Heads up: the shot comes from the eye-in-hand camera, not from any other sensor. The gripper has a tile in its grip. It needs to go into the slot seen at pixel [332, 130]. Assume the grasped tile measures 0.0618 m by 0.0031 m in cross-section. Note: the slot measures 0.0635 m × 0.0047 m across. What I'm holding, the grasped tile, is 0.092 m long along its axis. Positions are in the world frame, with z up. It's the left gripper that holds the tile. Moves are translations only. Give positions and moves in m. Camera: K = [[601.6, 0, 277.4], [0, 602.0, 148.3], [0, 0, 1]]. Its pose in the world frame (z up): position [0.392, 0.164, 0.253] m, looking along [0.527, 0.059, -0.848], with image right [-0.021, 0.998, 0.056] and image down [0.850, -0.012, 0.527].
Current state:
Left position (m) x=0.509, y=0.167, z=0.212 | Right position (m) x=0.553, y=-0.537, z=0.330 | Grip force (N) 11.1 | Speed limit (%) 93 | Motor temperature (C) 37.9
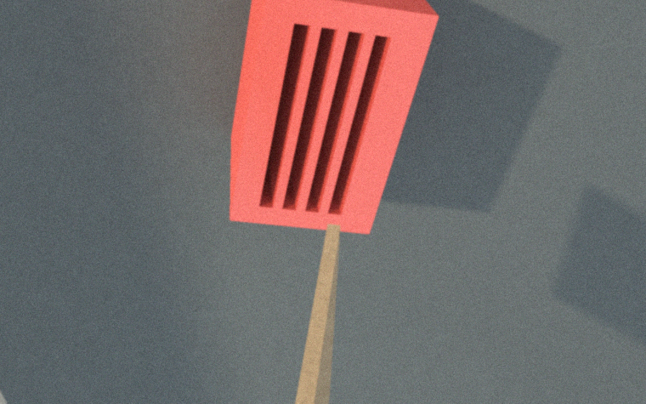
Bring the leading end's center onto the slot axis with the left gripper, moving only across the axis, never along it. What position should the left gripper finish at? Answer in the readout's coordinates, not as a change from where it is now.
x=0.480, y=0.172, z=0.212

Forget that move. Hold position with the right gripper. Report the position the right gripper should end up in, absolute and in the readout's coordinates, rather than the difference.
x=0.553, y=-0.537, z=0.330
